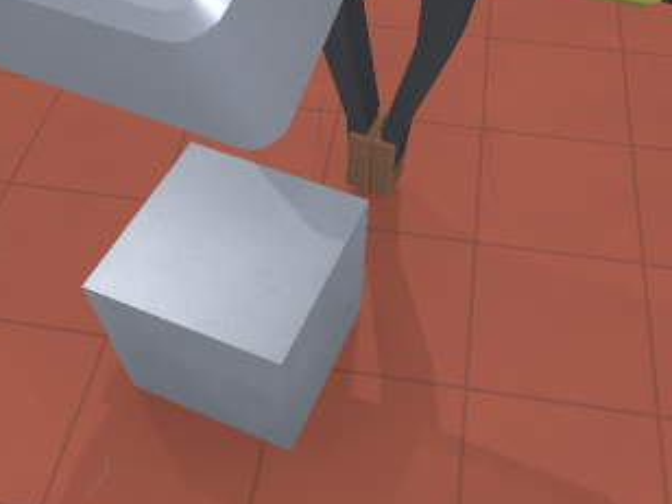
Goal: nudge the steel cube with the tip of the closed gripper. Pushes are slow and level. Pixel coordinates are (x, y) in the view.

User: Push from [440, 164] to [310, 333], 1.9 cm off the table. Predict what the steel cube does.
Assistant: It slides, and turns clockwise by about 30° (seen from above).
